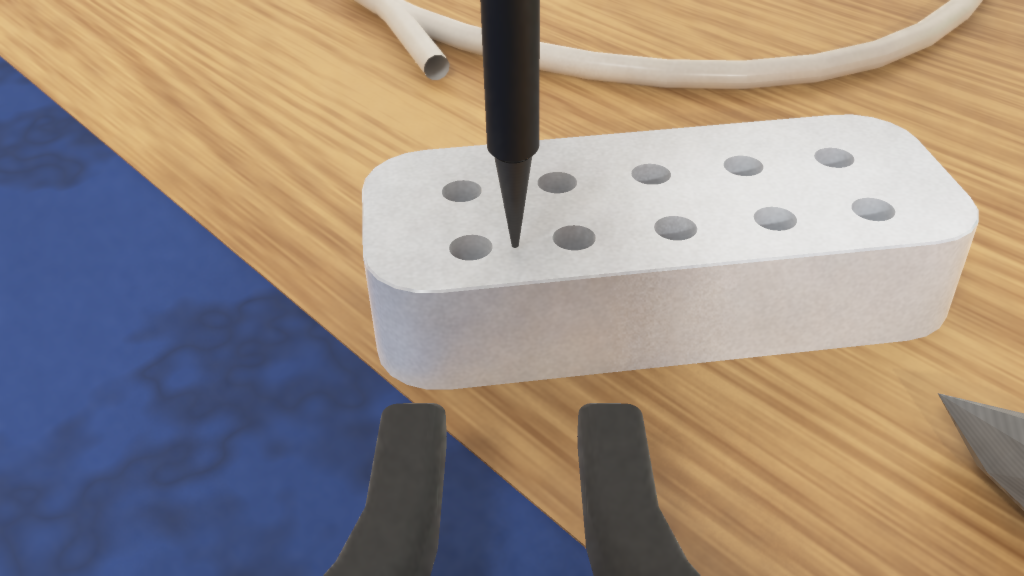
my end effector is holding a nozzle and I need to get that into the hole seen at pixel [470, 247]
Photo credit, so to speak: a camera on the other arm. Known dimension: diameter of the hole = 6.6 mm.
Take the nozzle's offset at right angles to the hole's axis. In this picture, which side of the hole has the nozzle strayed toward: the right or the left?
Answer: It has strayed toward the right.
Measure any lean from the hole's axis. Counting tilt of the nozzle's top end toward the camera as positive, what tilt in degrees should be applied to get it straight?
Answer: -8°
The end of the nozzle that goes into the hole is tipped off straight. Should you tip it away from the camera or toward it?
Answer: toward
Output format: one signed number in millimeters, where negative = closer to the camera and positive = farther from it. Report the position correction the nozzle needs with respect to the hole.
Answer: 1.0
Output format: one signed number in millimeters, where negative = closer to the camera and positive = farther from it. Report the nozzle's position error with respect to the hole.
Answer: -1.0
